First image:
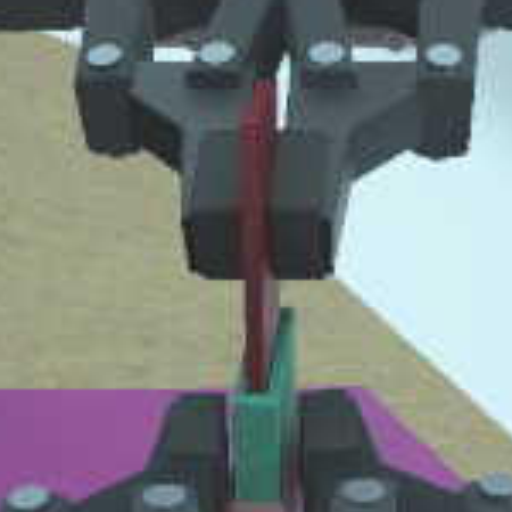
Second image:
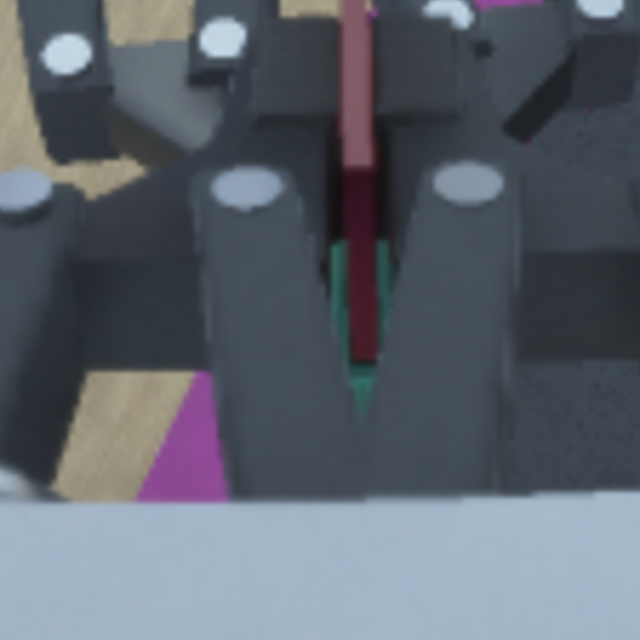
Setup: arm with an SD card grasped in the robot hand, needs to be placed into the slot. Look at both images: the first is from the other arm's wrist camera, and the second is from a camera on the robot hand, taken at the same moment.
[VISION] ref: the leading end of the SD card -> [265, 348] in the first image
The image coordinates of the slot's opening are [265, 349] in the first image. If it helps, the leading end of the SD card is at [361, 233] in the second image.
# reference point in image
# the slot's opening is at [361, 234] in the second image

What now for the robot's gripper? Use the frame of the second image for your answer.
It's lined up and straight, so push it straight in.
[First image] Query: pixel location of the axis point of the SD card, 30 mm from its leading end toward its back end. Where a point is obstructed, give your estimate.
[260, 113]
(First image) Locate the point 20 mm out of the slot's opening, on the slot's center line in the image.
[262, 197]
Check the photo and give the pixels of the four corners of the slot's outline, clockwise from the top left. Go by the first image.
[264, 310], [283, 310], [267, 394], [244, 394]
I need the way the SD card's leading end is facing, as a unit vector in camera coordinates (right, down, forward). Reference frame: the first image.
[0.01, 0.92, 0.39]
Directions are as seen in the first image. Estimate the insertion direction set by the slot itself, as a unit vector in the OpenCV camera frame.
[0.01, 0.92, 0.39]
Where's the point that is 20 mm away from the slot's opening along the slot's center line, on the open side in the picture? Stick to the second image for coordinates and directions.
[357, 111]
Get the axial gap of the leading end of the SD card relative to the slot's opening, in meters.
0.0001 m
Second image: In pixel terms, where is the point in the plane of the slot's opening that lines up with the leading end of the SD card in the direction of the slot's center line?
[361, 234]
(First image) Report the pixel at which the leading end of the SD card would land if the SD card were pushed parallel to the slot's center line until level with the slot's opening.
[265, 349]
